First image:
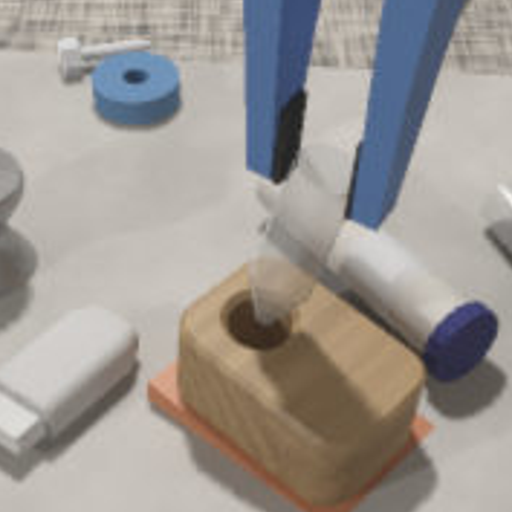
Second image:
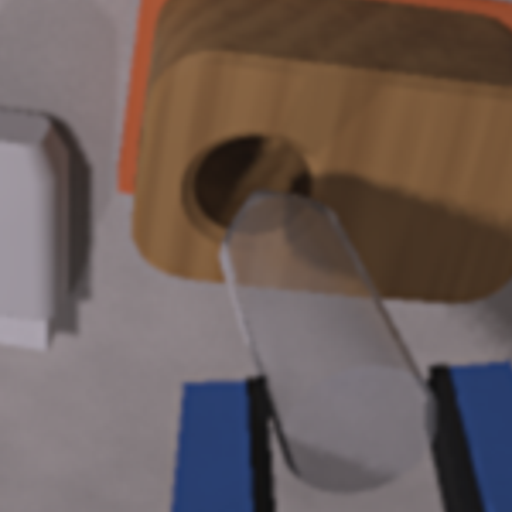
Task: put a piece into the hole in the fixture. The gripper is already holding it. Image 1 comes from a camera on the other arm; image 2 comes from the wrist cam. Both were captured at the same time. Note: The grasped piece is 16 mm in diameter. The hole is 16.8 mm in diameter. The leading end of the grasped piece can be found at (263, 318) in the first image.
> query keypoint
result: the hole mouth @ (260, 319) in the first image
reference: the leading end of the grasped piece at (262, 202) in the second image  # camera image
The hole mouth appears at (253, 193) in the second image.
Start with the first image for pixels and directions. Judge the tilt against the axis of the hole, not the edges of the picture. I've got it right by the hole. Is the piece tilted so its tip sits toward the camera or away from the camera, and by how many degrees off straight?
Tip toward the camera, 3°

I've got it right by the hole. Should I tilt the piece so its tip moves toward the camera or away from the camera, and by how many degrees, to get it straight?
Tip away from the camera, 3°
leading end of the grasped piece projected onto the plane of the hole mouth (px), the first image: (263, 322)
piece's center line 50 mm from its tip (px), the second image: (354, 416)
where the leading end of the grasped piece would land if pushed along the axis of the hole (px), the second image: (261, 195)
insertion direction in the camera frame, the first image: [-0.16, 0.69, 0.71]
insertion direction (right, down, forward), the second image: [-0.05, -0.40, 0.92]
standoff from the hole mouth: 2 mm

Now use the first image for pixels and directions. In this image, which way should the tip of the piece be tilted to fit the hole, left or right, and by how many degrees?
Right, 11 degrees

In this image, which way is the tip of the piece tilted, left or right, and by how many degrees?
Left, 11 degrees
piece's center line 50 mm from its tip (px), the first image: (326, 176)

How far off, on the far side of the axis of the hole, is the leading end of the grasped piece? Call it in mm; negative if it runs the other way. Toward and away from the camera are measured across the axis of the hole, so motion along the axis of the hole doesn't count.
-1
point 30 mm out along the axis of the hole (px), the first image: (271, 238)
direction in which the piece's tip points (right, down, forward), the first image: [-0.35, 0.69, 0.64]
